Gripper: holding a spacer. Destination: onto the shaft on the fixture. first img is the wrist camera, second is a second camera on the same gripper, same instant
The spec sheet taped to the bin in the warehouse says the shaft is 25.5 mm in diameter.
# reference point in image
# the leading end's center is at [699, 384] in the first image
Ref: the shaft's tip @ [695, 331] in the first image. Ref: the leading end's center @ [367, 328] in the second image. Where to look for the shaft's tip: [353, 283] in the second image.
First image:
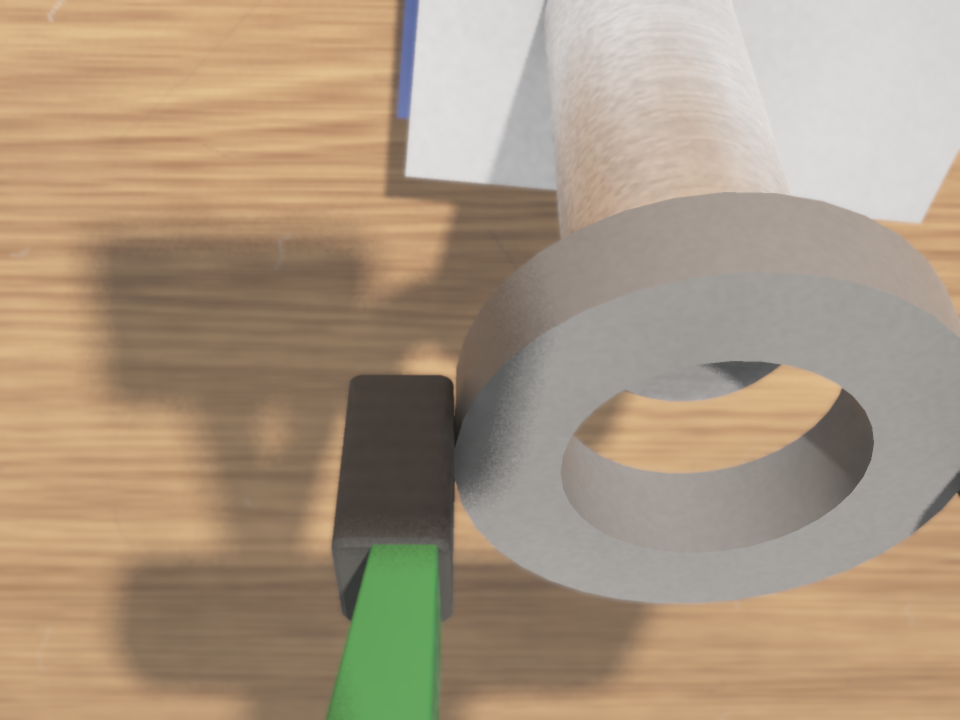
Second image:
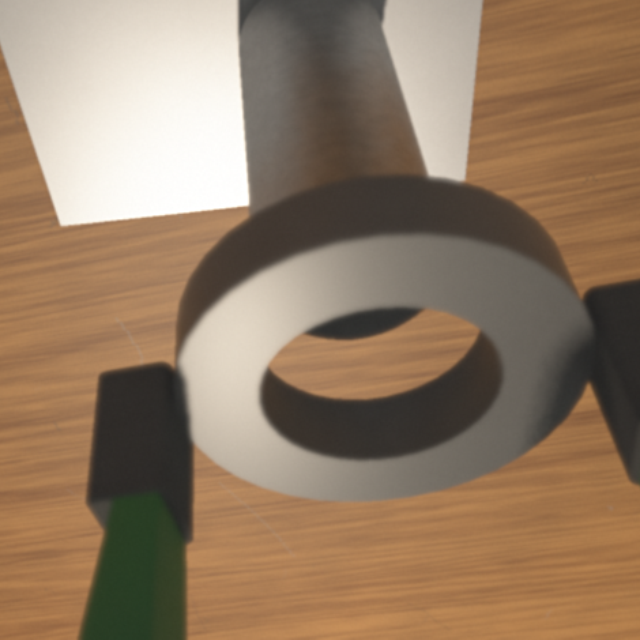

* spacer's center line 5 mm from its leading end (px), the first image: [707, 425]
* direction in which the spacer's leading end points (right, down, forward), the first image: [0.00, -0.73, 0.69]
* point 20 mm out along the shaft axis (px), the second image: [376, 408]
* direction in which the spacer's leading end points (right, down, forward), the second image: [0.01, -0.72, 0.70]
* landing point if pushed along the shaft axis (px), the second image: [359, 285]
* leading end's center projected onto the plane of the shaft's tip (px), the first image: [688, 328]

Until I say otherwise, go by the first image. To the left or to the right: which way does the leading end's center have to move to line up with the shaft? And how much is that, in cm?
0.1 cm right

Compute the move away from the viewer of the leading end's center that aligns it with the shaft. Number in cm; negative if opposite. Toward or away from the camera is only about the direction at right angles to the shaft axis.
0.1

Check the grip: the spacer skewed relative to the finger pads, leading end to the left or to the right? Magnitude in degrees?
0.2° left

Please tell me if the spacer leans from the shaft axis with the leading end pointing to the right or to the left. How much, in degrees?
0.2° left
